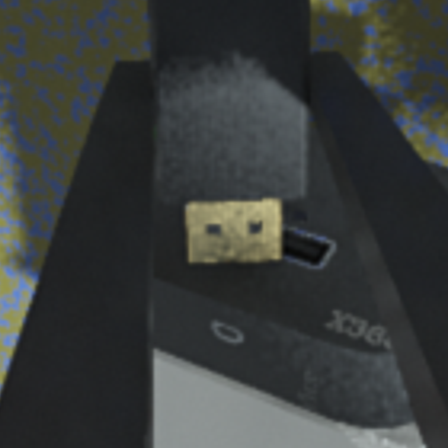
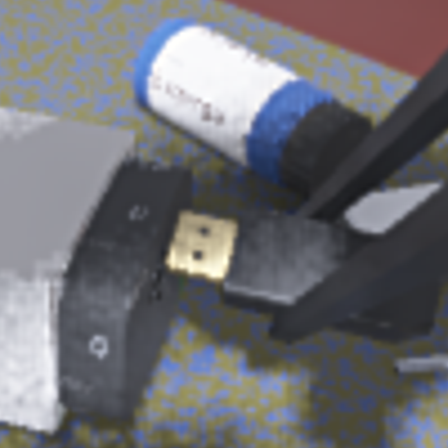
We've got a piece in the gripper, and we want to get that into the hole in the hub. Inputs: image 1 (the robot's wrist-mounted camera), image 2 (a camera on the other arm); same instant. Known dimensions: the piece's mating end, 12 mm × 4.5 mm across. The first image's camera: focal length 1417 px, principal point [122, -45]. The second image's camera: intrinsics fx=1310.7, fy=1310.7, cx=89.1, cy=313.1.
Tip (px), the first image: [233, 251]
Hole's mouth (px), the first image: [283, 241]
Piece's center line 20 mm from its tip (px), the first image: [230, 126]
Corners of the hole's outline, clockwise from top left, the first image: [250, 216], [333, 244], [317, 267], [233, 238]
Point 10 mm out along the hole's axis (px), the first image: [282, 183]
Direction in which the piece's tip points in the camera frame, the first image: [0.06, 0.88, 0.48]
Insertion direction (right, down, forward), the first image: [0.07, 0.85, 0.52]
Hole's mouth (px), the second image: [158, 276]
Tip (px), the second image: [174, 241]
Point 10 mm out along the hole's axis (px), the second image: [206, 286]
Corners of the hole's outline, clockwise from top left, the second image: [167, 249], [166, 267], [150, 304], [151, 286]
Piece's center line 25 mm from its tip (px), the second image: [296, 269]
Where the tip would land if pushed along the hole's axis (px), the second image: [165, 240]
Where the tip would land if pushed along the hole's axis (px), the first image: [234, 261]

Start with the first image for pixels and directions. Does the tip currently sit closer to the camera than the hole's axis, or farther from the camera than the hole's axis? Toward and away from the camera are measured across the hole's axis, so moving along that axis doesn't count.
Closer

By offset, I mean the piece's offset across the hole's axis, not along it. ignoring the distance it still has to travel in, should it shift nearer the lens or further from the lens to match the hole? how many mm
further from the lens, 4 mm

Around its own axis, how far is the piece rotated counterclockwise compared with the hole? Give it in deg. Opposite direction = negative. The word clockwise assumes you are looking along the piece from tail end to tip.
31

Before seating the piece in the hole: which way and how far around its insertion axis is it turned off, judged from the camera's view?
counterclockwise 31°

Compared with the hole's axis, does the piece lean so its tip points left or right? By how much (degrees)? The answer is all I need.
0 degrees

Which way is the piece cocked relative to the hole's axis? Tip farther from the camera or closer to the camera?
Closer

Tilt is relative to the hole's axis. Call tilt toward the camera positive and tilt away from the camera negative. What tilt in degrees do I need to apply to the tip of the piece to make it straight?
-3°

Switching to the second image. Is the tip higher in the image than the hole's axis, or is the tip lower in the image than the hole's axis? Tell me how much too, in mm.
7 mm higher

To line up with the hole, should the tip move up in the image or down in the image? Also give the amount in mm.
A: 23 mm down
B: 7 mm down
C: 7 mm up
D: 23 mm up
B
